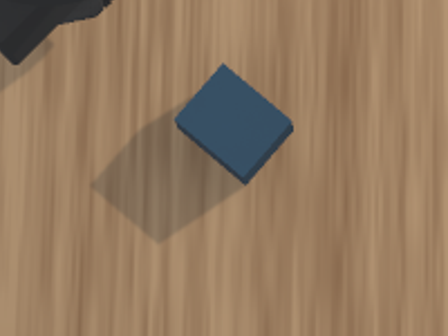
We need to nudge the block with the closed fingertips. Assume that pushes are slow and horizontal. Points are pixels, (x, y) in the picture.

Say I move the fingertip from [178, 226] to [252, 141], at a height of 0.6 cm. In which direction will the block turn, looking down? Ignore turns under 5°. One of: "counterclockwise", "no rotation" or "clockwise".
counterclockwise
